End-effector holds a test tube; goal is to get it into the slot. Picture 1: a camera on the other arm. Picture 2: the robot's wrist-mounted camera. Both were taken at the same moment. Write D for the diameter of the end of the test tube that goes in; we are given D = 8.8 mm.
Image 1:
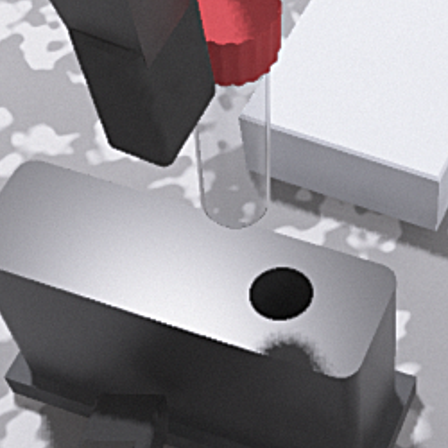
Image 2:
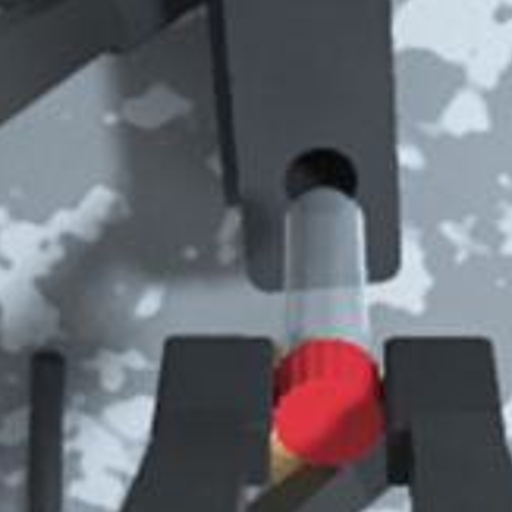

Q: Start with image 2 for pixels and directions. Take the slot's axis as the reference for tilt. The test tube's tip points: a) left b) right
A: b

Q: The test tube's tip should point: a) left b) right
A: a

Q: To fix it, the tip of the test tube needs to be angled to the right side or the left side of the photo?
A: It needs to be angled to the left side.

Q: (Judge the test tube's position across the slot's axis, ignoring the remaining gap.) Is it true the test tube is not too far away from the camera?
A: Yes

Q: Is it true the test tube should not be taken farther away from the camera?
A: No

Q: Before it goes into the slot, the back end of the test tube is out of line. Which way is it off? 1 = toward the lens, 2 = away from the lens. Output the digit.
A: 2

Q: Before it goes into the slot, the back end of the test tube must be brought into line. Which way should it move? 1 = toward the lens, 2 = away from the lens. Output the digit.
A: 1
